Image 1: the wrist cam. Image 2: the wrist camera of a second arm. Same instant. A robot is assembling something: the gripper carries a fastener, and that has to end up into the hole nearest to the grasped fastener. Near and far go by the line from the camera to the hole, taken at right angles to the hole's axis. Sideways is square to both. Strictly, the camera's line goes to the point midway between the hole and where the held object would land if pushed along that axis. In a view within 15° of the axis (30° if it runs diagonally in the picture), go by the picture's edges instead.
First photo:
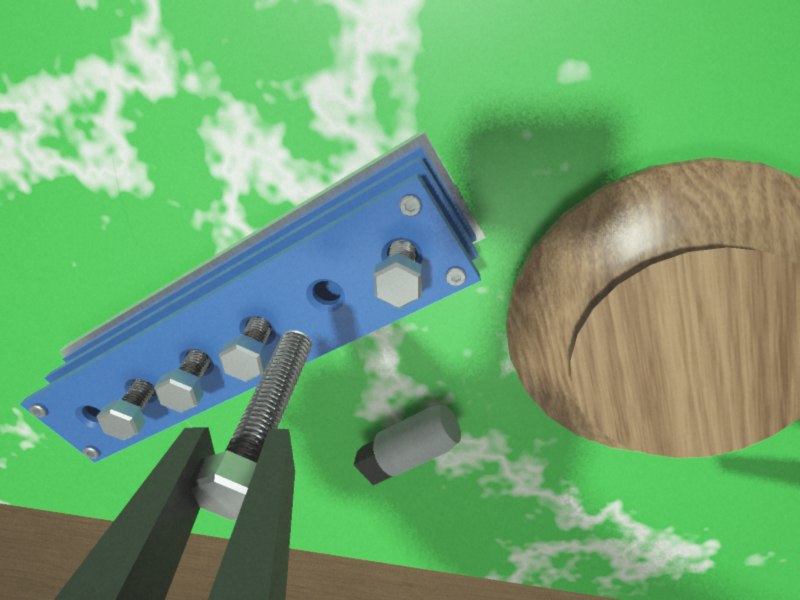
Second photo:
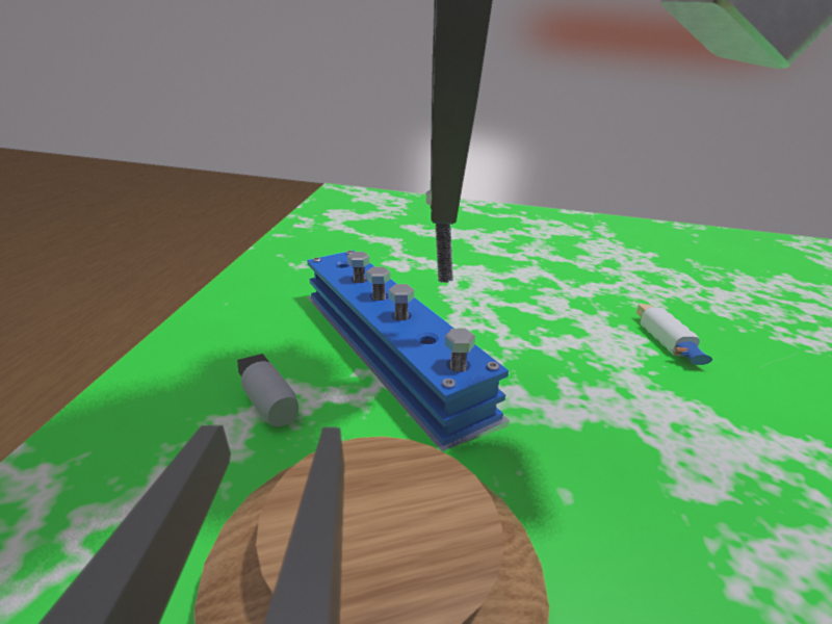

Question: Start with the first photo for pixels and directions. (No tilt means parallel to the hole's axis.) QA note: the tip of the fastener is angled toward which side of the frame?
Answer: Right

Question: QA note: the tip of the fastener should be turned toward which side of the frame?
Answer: Left

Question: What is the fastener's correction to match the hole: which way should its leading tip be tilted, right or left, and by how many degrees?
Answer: Left, 3 degrees

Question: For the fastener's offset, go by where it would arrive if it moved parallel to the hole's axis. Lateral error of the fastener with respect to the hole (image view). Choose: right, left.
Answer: Left

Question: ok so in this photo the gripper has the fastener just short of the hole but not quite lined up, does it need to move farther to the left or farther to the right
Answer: farther to the right

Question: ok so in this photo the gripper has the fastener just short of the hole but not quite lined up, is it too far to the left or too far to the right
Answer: too far to the left

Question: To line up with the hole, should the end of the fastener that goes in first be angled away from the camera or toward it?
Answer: away

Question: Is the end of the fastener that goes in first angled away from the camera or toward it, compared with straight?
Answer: toward

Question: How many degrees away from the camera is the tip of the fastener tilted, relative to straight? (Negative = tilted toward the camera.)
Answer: -6°

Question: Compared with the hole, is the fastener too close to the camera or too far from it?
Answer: Too close

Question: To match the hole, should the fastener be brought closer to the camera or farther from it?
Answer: Farther

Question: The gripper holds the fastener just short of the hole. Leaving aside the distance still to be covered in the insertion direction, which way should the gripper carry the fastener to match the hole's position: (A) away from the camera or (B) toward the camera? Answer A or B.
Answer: A
